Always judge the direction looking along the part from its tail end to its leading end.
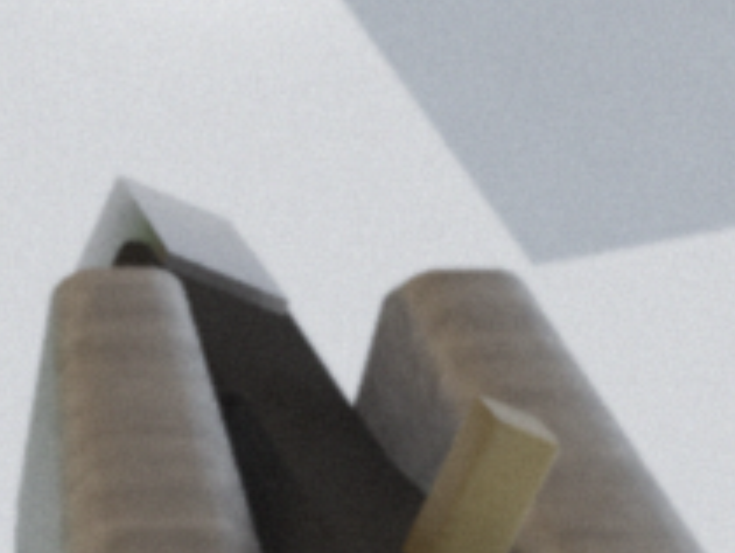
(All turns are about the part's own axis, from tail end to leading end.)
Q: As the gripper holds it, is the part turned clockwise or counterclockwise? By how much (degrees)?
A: Clockwise, 23°
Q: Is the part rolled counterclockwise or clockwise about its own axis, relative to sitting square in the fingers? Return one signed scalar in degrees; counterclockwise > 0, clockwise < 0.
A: -23
